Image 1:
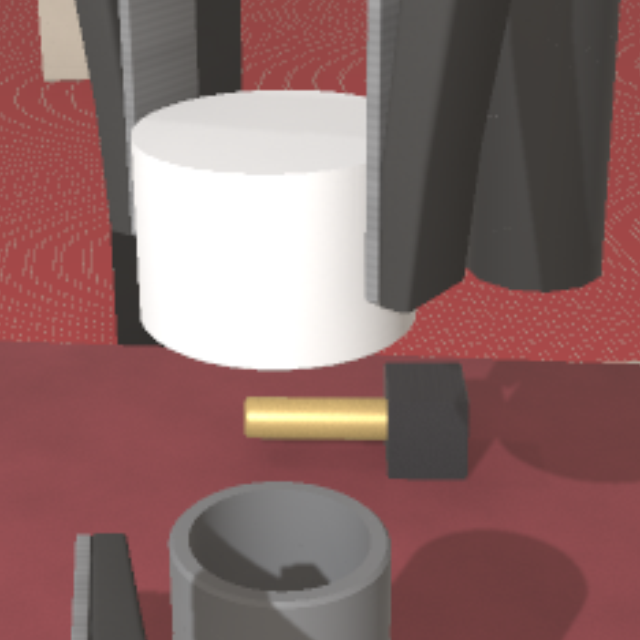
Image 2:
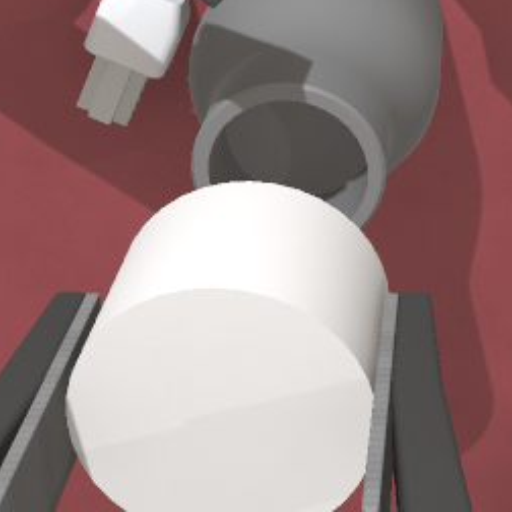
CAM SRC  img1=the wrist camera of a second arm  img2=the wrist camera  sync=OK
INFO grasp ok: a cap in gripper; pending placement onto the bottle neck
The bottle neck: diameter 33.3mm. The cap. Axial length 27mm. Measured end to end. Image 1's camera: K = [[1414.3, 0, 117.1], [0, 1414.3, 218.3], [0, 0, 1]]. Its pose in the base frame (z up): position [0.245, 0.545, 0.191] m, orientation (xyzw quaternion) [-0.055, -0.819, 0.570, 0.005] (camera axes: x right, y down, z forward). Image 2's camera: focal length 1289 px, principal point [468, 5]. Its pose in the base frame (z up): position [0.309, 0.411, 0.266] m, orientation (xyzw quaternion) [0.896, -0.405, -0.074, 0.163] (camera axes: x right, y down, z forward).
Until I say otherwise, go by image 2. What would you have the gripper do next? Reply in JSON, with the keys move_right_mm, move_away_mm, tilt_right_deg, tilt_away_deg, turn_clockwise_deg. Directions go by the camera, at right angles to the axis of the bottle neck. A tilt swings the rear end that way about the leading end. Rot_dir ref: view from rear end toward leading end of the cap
{"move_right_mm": -0.3, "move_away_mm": -0.5, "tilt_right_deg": 0, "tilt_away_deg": 0, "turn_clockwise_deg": 0}
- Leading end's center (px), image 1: [276, 309]
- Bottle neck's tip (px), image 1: [279, 537]
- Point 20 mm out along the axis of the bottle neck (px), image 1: [276, 419]
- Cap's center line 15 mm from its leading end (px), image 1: [275, 210]
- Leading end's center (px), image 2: [255, 299]
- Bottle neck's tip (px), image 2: [288, 173]
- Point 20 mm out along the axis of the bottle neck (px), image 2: [271, 233]
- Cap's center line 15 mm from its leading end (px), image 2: [238, 363]
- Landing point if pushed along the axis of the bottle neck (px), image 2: [289, 176]
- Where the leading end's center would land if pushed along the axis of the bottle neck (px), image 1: [280, 535]
